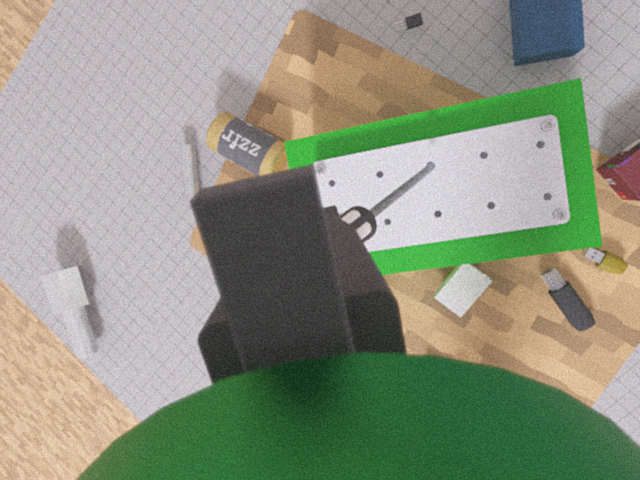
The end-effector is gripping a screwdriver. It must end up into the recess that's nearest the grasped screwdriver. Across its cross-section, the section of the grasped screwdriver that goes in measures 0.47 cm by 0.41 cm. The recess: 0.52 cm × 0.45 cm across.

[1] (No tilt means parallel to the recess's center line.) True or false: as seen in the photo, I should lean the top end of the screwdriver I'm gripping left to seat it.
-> False
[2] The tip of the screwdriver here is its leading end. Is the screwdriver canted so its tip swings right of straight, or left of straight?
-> Right
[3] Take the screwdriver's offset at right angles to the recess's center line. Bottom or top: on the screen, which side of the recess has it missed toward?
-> bottom
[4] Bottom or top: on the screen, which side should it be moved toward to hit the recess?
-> top
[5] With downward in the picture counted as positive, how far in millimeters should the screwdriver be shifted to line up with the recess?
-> -1.1 mm
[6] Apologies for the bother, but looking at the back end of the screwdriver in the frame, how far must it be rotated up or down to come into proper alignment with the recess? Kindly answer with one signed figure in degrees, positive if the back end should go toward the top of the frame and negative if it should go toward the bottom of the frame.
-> +18°
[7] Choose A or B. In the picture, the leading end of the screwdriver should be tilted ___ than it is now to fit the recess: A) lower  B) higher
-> A
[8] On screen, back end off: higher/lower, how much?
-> Lower, 18°
